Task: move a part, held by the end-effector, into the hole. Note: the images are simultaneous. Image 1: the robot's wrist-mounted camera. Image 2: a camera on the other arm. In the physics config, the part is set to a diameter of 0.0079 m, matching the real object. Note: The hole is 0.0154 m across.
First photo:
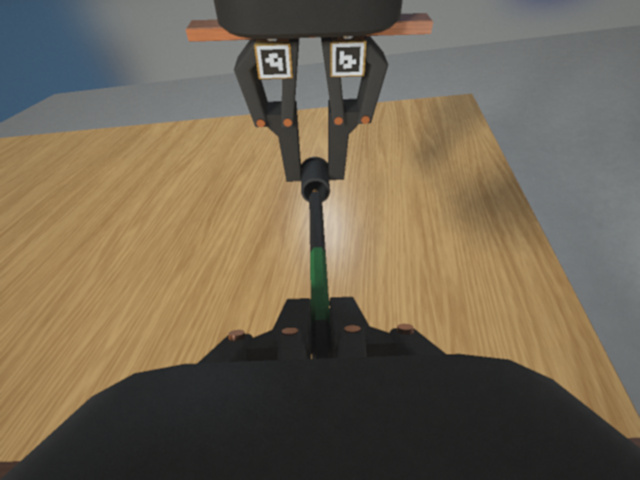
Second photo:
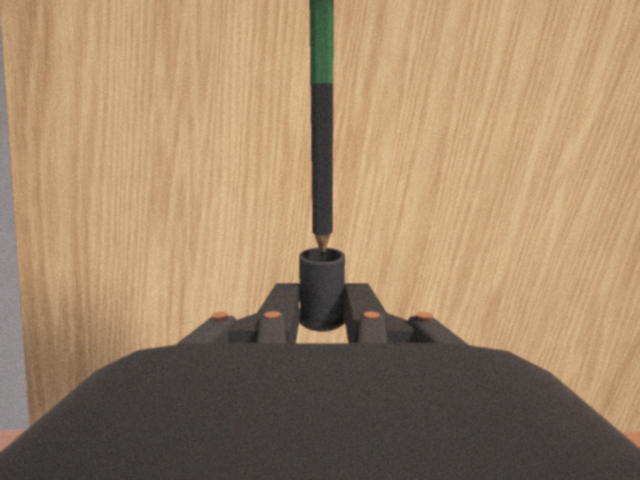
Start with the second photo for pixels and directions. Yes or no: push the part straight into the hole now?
Yes. It's lined up and straight, so slide it straight in.
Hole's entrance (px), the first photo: [315, 191]
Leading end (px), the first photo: [315, 189]
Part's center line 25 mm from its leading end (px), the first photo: [316, 211]
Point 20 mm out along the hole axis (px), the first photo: [316, 209]
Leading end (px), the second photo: [322, 256]
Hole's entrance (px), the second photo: [322, 254]
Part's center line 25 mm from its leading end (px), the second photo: [322, 193]
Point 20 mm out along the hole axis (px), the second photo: [322, 205]
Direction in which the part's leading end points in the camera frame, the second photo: [0.01, 0.95, 0.32]
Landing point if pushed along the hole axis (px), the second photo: [322, 256]
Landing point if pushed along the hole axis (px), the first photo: [315, 188]
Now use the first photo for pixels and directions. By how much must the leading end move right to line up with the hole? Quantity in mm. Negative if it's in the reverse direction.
0
